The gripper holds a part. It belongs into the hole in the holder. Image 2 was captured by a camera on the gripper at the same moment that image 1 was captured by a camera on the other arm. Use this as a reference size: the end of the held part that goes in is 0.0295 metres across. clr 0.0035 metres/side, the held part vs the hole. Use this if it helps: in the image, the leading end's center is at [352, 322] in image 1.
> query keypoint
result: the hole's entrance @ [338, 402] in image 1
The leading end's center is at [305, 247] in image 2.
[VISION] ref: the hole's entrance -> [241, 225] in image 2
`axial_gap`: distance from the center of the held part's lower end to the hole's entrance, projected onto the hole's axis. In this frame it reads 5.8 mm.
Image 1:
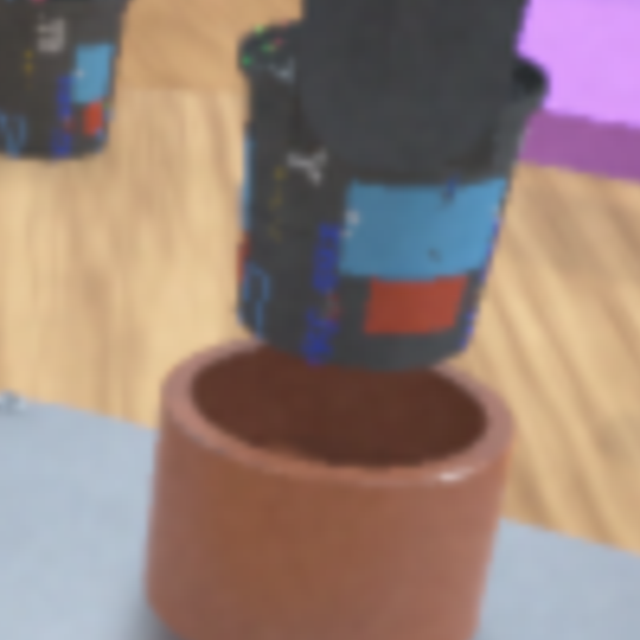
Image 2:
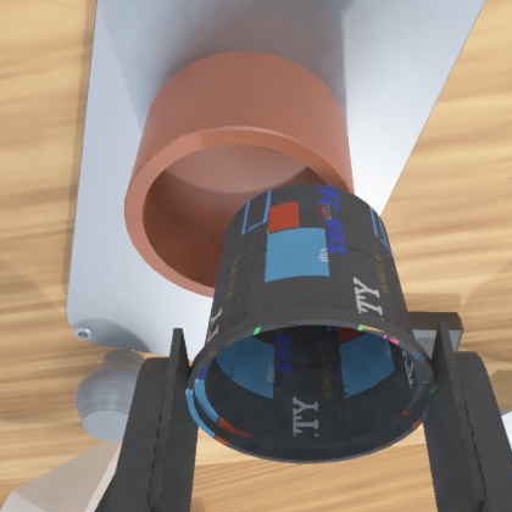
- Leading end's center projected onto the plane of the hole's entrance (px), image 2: [305, 226]
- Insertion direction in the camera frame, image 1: [-0.06, 0.83, 0.55]
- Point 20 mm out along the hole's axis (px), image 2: [235, 305]
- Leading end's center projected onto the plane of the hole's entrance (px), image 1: [346, 365]

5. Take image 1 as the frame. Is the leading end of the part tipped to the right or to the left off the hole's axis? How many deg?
1° left

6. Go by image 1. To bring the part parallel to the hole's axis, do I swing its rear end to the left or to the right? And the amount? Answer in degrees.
1° left

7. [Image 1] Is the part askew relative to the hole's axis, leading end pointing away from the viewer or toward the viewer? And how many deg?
0°
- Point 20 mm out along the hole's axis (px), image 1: [361, 243]
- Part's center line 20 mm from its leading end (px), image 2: [308, 334]
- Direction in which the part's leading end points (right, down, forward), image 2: [-0.01, -0.68, 0.73]
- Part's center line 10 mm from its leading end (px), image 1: [364, 245]

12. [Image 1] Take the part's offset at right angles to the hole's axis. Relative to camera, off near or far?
Far

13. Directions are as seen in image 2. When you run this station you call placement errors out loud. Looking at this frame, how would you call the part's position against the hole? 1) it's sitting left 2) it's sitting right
2
